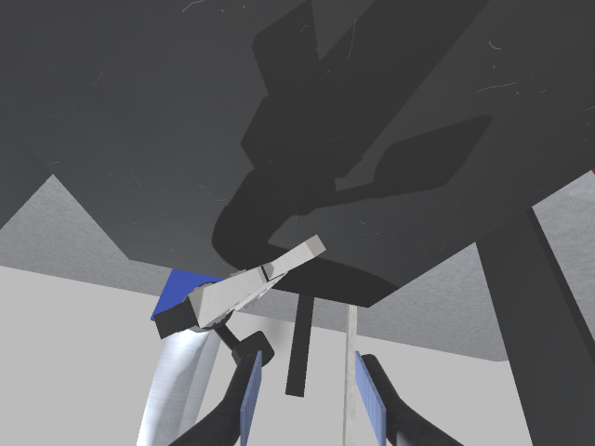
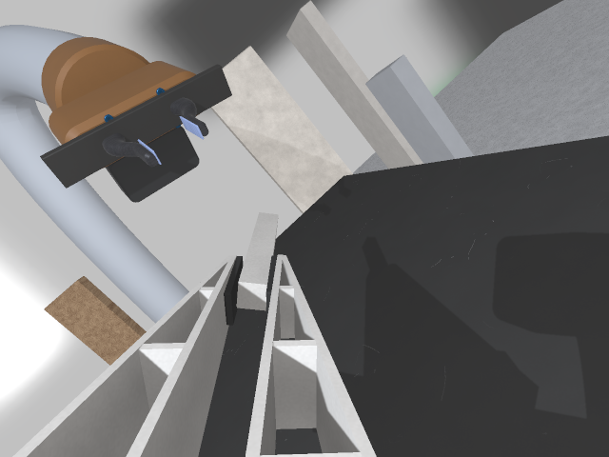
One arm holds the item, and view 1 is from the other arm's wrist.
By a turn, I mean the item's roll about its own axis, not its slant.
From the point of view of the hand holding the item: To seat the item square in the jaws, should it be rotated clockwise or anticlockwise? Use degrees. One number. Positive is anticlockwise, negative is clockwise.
8
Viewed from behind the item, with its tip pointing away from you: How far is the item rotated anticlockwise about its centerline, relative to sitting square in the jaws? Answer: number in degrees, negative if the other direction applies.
-8
